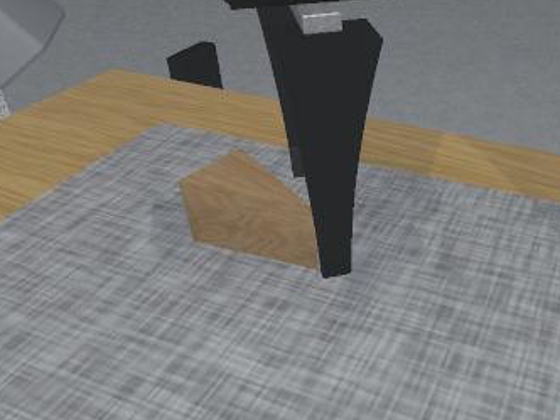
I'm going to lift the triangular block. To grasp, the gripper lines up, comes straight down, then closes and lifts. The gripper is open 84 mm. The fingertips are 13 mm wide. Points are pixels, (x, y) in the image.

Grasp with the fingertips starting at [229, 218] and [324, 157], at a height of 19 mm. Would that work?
No
